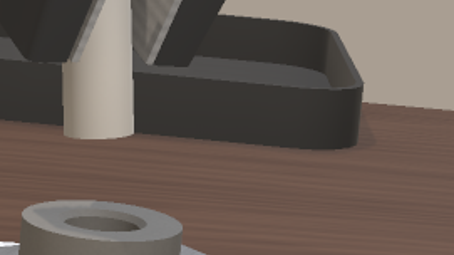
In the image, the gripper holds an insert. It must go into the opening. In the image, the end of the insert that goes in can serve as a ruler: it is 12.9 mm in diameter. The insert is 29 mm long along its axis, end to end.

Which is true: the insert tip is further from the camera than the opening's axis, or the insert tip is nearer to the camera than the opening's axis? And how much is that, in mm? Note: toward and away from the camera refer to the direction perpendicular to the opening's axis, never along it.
1.5 mm nearer

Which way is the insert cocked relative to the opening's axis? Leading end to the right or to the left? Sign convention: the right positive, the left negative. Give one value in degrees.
6.6

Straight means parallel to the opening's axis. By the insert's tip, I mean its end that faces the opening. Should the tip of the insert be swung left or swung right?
It should be swung left.

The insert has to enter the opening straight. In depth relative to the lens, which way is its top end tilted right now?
Away from the lens

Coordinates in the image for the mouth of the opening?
x=102, y=220

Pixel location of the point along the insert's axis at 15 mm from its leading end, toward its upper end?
x=96, y=52

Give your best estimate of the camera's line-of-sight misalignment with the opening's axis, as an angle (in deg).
76.2

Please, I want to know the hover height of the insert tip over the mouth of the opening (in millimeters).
16.4

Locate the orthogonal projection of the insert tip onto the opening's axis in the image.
x=110, y=133

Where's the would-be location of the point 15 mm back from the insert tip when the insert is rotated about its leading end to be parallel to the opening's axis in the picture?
x=106, y=53

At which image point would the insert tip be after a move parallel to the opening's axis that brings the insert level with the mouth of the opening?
x=90, y=221
